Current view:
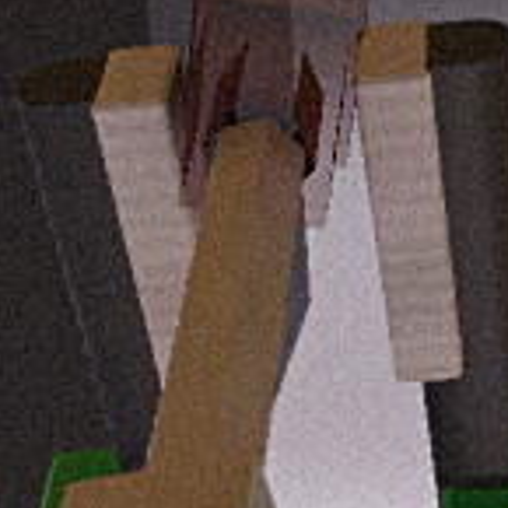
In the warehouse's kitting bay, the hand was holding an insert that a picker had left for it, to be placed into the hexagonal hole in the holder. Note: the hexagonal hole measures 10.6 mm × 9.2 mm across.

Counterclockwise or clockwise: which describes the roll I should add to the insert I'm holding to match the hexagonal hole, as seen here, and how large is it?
Clockwise, 22°.
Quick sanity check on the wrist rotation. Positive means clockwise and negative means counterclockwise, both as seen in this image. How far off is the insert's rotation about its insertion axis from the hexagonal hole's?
-22°
